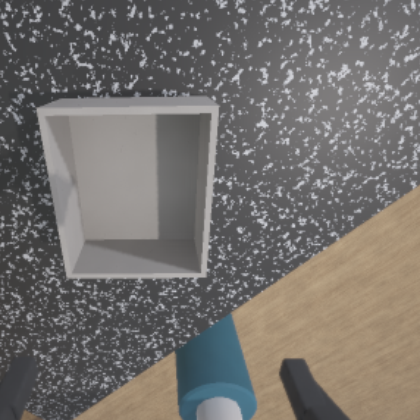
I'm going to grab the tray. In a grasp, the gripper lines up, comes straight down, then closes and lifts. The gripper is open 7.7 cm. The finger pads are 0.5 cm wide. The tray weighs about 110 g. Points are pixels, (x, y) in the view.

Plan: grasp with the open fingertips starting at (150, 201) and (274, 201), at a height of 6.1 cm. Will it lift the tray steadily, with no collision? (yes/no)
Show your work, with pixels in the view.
Way in: clear.
Between the pads: nothing. They close 0.5 cm short of it.
Answer: no
